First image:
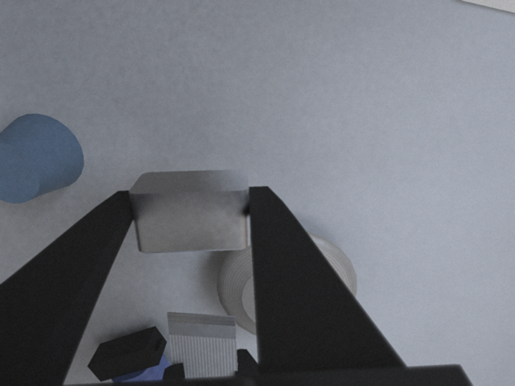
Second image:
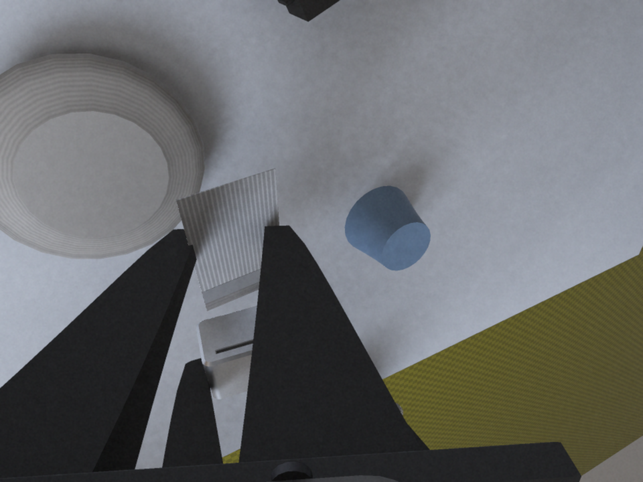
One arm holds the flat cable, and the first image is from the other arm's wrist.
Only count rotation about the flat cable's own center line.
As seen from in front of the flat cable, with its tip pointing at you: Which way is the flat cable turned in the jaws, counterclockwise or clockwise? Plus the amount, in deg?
26° clockwise
